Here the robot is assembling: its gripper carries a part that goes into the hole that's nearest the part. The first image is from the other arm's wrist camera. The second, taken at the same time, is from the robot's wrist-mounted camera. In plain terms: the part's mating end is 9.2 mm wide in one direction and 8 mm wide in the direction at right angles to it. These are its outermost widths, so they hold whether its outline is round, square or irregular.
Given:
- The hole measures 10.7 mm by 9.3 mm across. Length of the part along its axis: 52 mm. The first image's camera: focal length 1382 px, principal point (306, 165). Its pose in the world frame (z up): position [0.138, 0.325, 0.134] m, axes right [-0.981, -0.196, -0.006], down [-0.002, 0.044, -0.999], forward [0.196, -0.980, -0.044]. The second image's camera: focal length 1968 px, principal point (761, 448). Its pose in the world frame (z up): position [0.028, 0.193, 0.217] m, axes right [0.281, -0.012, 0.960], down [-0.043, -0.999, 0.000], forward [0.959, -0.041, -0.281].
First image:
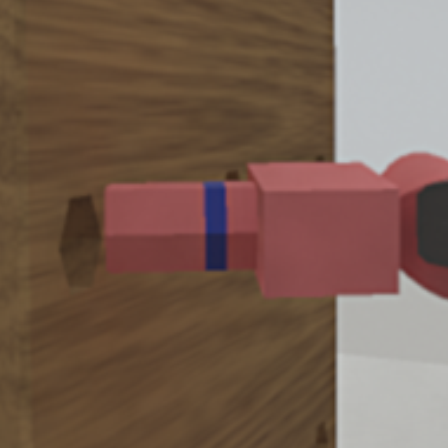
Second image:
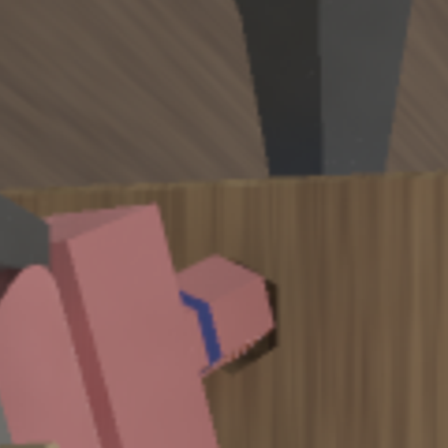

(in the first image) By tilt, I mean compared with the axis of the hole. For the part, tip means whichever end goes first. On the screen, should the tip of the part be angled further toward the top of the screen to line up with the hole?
Yes
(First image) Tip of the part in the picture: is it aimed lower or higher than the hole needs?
lower
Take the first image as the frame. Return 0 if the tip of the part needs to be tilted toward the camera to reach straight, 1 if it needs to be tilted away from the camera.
1
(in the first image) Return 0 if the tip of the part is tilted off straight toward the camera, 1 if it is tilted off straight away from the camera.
0
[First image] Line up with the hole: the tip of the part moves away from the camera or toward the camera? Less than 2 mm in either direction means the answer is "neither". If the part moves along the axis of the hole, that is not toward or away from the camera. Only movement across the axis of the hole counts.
neither
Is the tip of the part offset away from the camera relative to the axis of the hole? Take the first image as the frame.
No
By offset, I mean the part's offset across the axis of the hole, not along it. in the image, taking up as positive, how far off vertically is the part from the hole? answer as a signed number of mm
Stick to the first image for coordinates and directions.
+2 mm
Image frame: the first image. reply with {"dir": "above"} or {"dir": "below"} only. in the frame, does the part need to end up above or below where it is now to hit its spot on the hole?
{"dir": "below"}
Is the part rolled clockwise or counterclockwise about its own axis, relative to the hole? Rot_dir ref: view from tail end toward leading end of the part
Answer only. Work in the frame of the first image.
Counterclockwise
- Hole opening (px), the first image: (81, 243)
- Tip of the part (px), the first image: (106, 227)
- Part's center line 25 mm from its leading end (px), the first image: (363, 223)
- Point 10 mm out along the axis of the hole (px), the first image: (178, 245)
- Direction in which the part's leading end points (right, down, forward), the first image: [-0.99, 0.01, -0.10]
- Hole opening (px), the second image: (232, 316)
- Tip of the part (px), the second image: (230, 304)
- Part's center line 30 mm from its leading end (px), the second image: (27, 412)
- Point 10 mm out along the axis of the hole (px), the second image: (169, 309)
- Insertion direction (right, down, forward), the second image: [0.28, 0.00, 0.96]
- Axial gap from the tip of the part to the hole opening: 3 mm
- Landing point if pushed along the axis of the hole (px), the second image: (248, 306)
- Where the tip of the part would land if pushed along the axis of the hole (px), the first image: (77, 227)
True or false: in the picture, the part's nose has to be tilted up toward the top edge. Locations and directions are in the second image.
False
